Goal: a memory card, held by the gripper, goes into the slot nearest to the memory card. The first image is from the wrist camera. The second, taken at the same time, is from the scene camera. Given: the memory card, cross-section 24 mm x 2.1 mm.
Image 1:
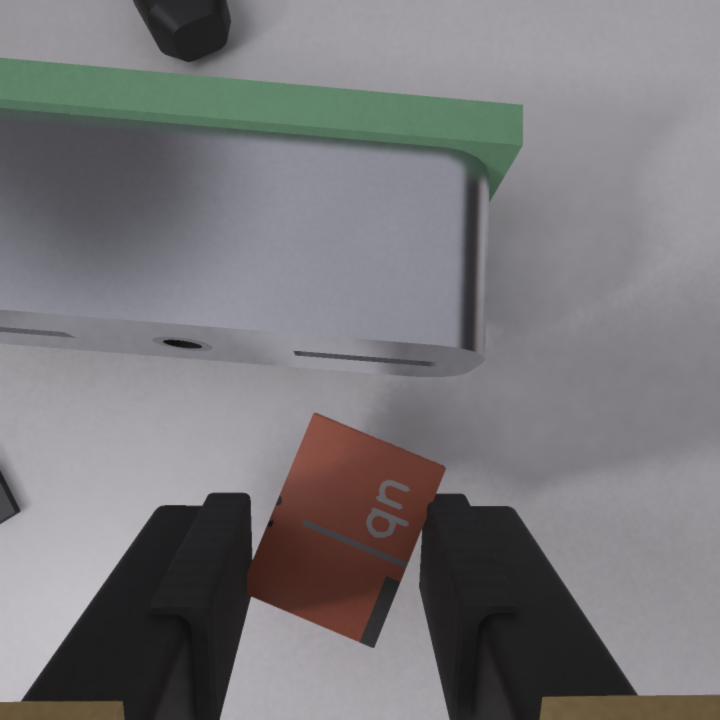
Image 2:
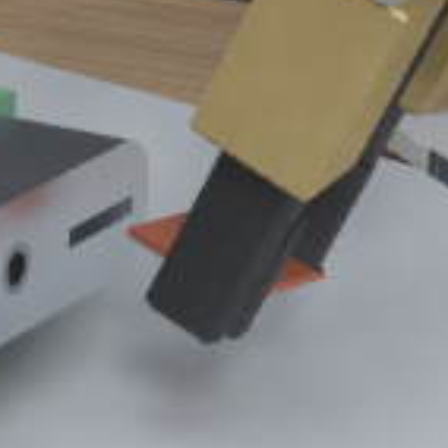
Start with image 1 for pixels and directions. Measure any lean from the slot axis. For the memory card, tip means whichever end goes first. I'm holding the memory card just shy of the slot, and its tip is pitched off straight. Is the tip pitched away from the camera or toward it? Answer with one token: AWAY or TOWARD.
TOWARD
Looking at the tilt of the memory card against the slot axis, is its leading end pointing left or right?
right
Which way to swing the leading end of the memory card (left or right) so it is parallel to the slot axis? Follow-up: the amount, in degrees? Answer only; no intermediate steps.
18 deg left
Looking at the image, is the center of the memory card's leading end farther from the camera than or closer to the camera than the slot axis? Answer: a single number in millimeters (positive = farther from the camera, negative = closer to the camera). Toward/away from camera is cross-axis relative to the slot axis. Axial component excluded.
-2
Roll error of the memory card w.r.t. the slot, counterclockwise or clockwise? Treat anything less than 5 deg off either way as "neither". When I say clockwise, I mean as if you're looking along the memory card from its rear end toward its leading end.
neither
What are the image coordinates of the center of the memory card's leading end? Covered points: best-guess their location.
[379, 439]
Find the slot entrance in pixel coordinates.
[366, 359]
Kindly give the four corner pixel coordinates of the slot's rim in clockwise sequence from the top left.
[293, 350], [441, 362], [436, 366], [295, 355]
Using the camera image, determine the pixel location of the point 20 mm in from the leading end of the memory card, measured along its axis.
[334, 550]
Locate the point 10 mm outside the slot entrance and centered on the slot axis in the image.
[362, 414]
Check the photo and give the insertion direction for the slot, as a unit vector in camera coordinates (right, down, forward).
[0.08, -0.98, 0.20]
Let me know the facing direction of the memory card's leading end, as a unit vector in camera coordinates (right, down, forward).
[0.38, -0.92, 0.04]
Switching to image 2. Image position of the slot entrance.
[101, 221]
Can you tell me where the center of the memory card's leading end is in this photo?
[170, 219]
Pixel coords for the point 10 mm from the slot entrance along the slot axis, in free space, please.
[144, 230]
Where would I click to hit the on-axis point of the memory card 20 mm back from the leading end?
[240, 261]
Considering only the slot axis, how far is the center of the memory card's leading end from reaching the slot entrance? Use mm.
14 mm
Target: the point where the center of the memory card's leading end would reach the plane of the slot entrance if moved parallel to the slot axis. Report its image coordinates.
[108, 207]
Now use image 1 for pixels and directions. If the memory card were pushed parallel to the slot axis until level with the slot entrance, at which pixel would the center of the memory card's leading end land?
[384, 357]
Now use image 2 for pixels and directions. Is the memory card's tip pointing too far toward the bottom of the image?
No
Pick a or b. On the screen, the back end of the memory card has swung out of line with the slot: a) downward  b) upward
a
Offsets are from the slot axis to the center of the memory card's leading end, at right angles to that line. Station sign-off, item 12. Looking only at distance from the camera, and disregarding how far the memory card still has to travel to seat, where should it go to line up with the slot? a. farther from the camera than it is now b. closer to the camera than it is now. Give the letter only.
b
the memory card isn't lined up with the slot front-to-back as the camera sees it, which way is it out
back, away from the camera
